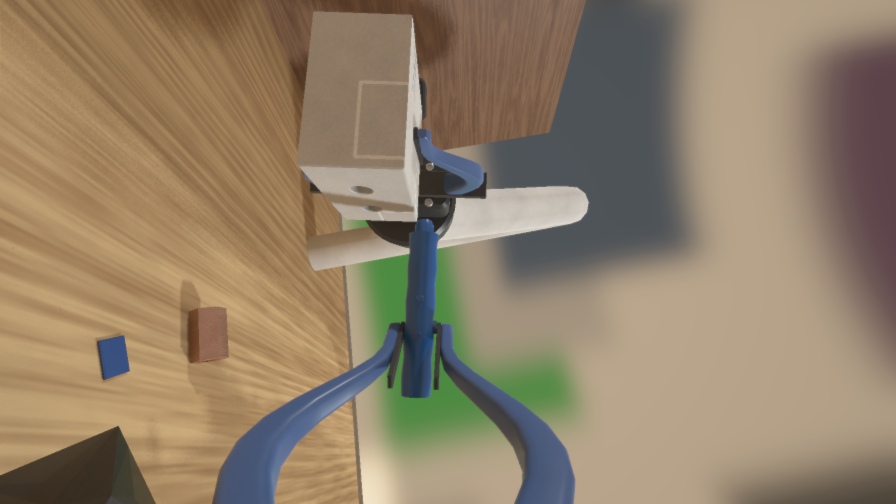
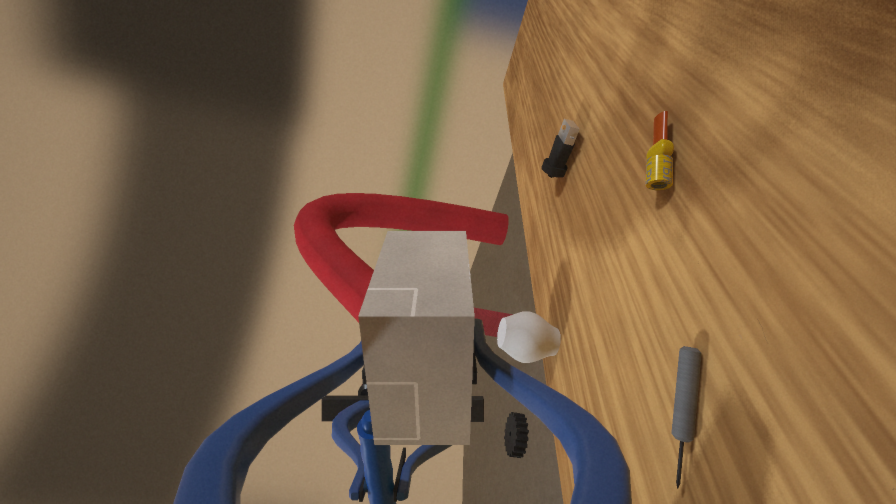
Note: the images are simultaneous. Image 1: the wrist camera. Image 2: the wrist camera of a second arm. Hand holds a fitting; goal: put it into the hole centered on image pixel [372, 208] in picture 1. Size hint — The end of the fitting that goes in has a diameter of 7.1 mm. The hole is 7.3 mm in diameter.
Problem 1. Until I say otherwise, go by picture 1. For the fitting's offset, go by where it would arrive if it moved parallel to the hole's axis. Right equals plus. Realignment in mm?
-20 mm

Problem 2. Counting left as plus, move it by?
20 mm
